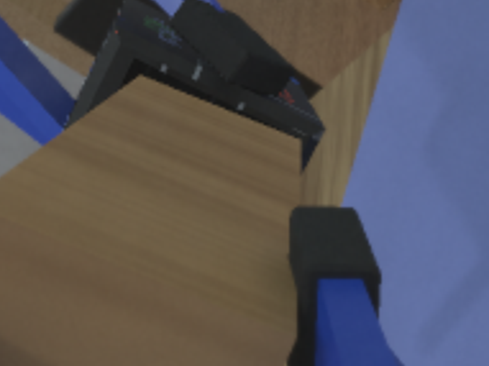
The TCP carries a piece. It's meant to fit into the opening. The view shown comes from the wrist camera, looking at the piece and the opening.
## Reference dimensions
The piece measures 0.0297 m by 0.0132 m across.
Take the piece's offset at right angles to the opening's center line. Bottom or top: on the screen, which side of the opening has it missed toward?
top
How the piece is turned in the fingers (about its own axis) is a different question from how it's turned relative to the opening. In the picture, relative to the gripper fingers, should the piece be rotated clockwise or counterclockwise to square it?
It should be rotated counterclockwise.
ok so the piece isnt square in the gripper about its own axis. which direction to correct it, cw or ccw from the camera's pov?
ccw
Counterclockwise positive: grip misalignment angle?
-21°
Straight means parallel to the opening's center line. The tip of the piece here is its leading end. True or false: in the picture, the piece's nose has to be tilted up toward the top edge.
True
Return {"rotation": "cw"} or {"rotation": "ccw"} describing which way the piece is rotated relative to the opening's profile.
{"rotation": "ccw"}
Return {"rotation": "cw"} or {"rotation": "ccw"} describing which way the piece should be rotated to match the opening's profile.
{"rotation": "cw"}
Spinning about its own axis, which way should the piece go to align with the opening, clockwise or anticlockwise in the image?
It should go clockwise.
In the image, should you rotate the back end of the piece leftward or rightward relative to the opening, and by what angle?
Rightward, 6°
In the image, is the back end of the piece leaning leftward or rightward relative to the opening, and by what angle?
Leftward, 6°
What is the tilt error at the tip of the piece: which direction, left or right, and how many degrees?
Right, 6°
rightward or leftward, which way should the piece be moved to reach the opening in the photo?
leftward
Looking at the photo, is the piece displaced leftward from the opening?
No
